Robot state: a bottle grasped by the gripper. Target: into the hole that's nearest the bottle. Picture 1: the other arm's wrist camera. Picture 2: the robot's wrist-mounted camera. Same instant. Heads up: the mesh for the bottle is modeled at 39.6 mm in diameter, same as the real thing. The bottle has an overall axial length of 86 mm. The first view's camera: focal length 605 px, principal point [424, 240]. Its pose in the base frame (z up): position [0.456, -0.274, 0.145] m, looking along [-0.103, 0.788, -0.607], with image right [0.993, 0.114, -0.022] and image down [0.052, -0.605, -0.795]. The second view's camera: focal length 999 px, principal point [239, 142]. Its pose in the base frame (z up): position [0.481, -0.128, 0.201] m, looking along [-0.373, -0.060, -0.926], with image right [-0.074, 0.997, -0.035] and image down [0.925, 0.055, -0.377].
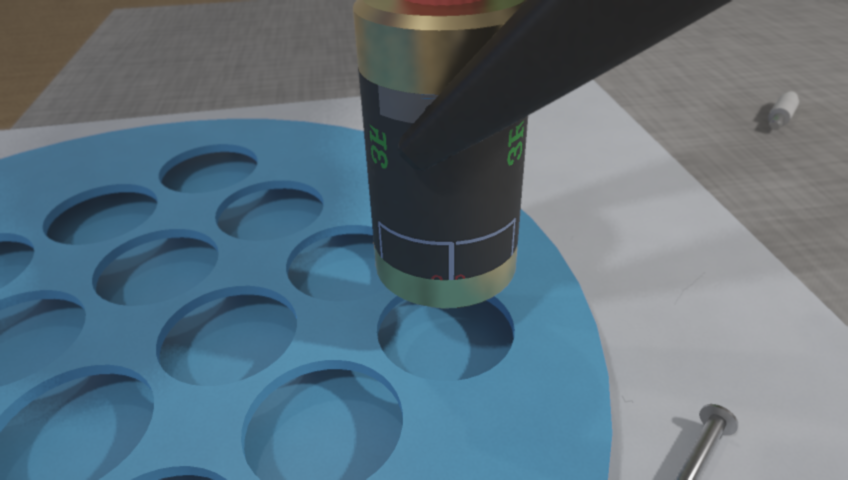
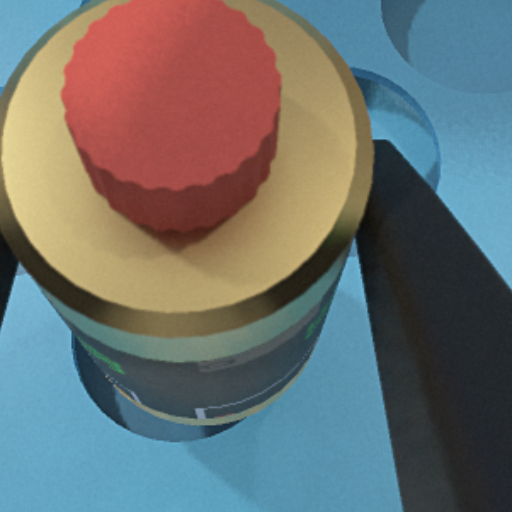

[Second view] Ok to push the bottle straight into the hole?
Not yet. Shift the bottle 6 mm to the left. Then slide it straight in.
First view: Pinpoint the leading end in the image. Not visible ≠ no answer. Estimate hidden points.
[445, 266]
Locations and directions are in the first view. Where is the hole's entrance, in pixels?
[445, 326]
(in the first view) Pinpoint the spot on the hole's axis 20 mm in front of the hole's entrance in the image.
[445, 275]
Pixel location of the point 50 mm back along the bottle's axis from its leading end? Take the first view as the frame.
[445, 100]
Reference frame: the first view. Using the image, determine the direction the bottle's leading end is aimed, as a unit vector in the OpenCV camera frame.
[0.02, 0.81, 0.58]
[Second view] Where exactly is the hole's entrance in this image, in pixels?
[179, 328]
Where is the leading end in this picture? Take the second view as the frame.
[204, 306]
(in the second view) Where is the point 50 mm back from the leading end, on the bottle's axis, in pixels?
[190, 213]
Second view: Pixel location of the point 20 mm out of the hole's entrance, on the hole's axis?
[168, 304]
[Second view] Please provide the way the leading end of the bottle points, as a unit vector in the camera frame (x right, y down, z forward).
[0.00, 0.38, 0.92]
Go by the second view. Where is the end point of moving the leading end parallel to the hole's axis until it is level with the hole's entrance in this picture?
[211, 328]
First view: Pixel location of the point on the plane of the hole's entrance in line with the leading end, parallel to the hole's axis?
[445, 312]
